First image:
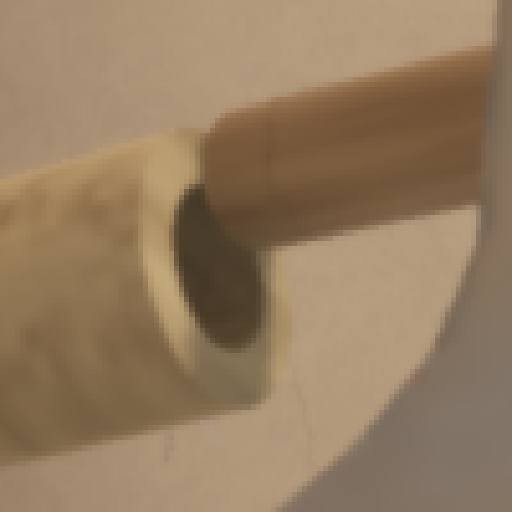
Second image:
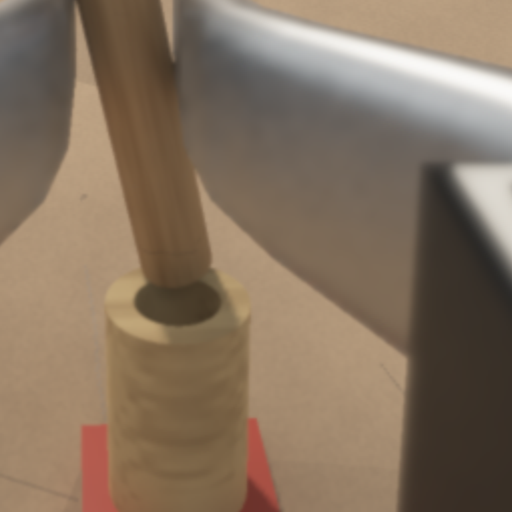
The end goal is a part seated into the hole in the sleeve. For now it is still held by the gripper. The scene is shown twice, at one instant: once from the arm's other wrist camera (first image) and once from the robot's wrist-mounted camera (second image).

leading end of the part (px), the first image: (253,179)
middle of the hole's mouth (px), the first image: (218,267)
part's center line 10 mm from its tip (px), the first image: (394,145)
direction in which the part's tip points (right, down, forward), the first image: [-0.79, 0.20, 0.58]
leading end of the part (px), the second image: (176,261)
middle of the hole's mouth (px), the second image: (177,300)
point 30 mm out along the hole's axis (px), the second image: (177,26)
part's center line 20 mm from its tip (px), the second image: (143,112)
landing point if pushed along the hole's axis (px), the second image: (176,271)
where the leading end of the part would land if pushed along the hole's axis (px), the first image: (234,184)
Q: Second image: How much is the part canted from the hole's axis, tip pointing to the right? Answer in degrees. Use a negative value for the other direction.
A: 9.4
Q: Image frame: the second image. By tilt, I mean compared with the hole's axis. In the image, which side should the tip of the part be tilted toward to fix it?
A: Left
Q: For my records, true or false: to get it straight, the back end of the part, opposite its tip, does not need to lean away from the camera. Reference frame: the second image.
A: False
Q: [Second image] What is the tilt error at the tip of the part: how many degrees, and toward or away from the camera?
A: 12.4° away from the camera
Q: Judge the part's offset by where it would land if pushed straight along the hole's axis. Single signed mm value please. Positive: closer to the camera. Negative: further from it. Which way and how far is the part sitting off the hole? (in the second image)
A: -5.7
